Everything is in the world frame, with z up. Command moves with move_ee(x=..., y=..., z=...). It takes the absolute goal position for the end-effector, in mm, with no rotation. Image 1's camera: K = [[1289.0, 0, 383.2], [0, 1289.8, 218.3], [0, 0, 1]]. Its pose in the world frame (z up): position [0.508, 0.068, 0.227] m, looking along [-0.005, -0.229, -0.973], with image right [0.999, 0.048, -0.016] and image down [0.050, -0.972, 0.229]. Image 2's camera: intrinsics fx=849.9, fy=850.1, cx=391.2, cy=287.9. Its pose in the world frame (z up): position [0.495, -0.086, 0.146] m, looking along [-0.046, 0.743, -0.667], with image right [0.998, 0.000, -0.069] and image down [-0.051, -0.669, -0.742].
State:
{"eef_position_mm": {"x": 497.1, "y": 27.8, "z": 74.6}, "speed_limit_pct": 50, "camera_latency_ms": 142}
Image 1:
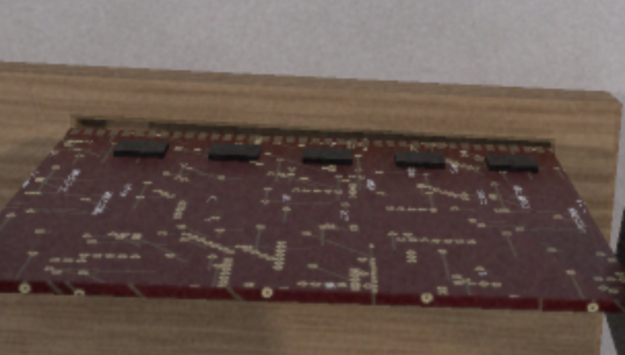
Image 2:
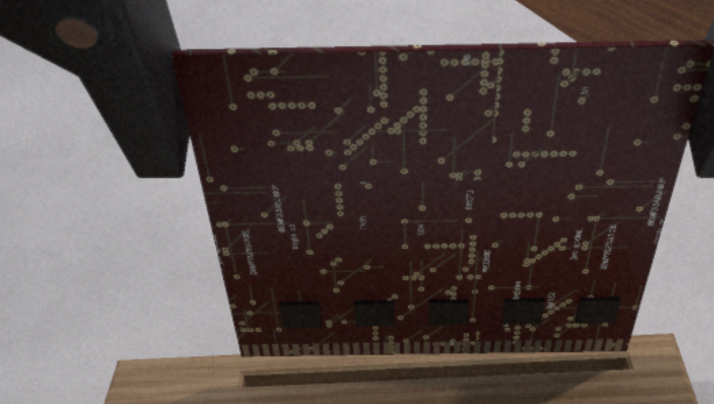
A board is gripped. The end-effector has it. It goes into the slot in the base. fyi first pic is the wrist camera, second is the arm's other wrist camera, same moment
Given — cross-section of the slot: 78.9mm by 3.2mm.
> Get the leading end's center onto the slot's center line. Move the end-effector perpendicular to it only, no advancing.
move_ee(x=496.8, y=27.2, z=74.6)
